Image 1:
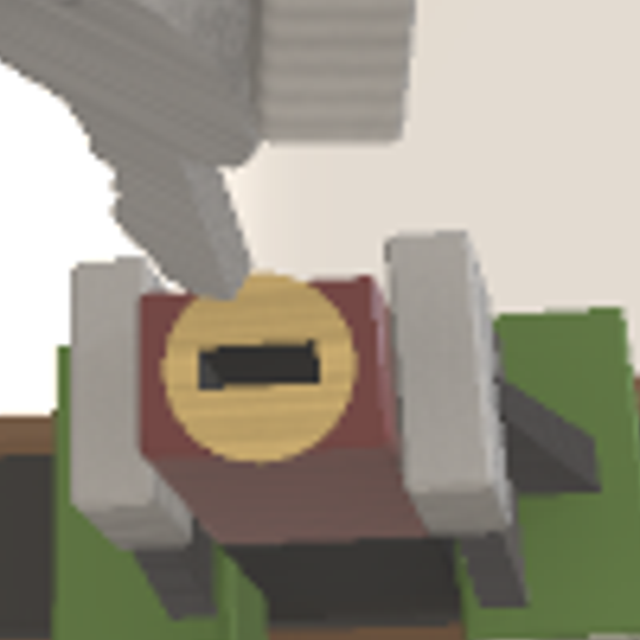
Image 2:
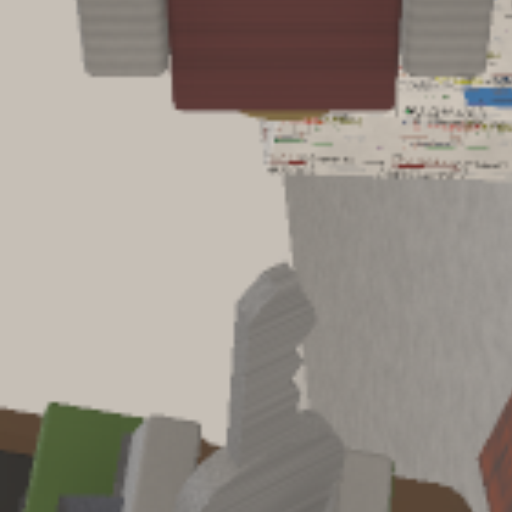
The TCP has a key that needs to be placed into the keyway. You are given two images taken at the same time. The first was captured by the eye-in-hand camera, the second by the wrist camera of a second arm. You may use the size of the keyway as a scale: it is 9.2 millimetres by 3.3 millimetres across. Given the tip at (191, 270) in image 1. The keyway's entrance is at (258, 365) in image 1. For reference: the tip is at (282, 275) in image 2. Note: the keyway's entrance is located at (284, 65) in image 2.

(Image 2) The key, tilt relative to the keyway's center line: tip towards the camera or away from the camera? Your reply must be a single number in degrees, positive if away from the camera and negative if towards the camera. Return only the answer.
-1

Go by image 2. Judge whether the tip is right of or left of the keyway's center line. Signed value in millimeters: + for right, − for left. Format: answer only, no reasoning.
-0.2

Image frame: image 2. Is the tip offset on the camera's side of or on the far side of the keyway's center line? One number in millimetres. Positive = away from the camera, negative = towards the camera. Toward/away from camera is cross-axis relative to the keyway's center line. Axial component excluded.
-1.4

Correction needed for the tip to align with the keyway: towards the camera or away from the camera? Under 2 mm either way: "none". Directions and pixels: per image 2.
none

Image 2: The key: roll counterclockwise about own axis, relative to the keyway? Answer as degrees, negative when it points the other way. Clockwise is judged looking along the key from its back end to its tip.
-32

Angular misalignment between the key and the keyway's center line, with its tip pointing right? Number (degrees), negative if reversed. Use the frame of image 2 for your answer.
+4

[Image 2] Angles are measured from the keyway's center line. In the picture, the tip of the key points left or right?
right
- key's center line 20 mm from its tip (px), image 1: (142, 148)
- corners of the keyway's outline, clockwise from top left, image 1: (198, 348), (317, 340), (320, 382), (199, 390)
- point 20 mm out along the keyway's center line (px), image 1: (204, 277)
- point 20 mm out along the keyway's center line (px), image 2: (284, 225)
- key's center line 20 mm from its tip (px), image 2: (269, 399)
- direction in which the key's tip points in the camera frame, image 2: [0.05, -0.83, -0.56]
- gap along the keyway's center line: 25.5 mm
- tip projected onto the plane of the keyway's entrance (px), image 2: (281, 75)
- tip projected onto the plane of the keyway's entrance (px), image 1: (262, 383)
